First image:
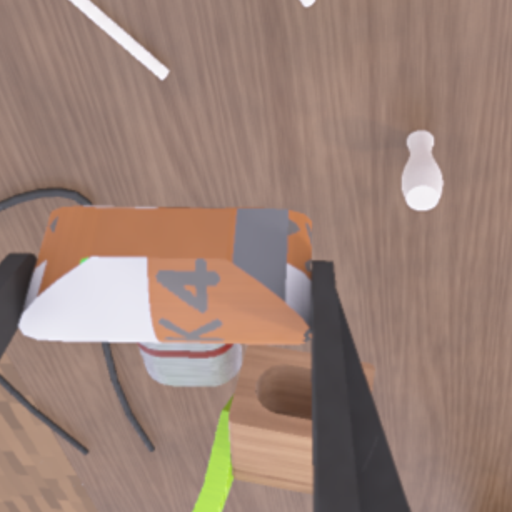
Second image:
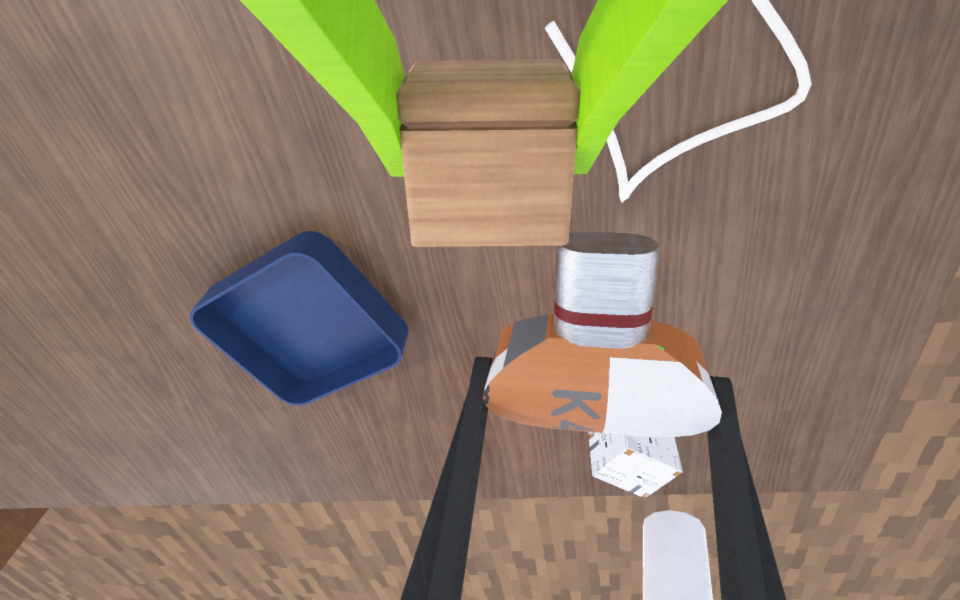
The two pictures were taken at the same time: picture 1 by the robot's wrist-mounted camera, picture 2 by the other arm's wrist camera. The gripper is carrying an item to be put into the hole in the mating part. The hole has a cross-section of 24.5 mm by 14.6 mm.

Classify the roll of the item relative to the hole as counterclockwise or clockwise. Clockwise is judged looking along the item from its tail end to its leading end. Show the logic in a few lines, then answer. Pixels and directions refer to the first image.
Across its leading end, its midline runs from (149, 360) to (239, 361)
Matched to the hole, that would run from (151, 353) to (238, 368)
So it's rolled about 9° counterclockwise
Answer: counterclockwise
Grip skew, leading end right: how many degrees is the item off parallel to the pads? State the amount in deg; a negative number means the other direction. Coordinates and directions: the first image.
1
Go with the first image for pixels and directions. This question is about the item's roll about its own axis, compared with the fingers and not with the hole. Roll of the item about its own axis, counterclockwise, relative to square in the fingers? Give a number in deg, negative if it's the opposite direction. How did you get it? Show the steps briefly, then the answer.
Across its leading end, its midline runs from (149, 360) to (239, 361)
Square in the fingers, that would run from (149, 360) to (239, 361)
So it's rolled about 0°
Answer: 0
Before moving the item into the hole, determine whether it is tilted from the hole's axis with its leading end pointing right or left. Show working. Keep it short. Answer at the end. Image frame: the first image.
Leading end at (194, 361)
50 mm back along its center line: (164, 242)
If it were straight, that would be at (176, 221)
The difference has a component of 10.9 px left
At about 5.08 px/mm, that's 10.9 / 5.08 = 2.1 mm
Its tail end leans asin(2.1 / 50) = 2° that way, so its leading end points right
Answer: right
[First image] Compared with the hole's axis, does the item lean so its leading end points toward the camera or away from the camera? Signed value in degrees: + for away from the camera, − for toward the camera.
6
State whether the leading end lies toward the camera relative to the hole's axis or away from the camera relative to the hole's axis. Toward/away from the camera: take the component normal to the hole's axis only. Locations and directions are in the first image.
away
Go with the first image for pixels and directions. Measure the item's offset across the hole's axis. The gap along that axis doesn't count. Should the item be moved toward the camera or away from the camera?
toward the camera
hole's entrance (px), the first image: (303, 392)
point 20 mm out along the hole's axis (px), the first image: (306, 346)
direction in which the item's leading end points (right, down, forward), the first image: [0.02, 0.60, 0.80]
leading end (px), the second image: (607, 242)
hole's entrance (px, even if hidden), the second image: (489, 221)
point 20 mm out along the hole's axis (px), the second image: (490, 292)
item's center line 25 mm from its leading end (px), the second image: (600, 332)
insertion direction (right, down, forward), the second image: [-0.01, -0.83, -0.56]
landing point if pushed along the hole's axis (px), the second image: (610, 220)
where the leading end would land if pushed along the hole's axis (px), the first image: (195, 373)
